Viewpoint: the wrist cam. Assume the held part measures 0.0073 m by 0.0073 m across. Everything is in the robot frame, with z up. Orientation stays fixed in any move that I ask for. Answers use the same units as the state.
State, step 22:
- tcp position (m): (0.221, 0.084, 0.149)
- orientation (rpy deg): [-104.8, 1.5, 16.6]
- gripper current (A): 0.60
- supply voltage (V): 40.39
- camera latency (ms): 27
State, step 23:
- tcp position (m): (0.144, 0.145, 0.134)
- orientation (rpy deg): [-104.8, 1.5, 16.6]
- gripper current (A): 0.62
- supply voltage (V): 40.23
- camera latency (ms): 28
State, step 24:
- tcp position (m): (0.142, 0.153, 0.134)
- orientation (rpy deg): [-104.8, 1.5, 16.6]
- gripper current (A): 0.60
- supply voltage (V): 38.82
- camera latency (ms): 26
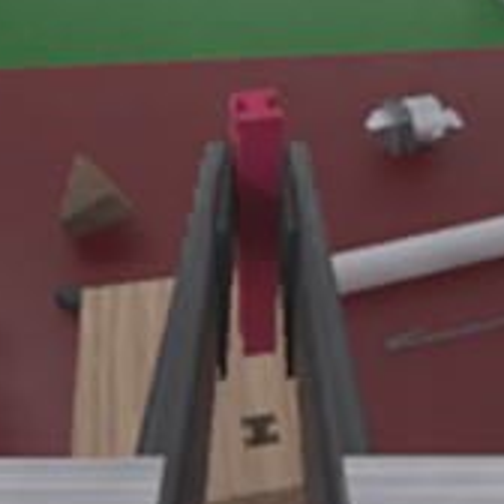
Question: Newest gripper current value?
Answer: 0.60 A
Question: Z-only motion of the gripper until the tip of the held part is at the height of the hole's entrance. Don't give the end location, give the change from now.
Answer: (0.000, 0.000, -0.024)
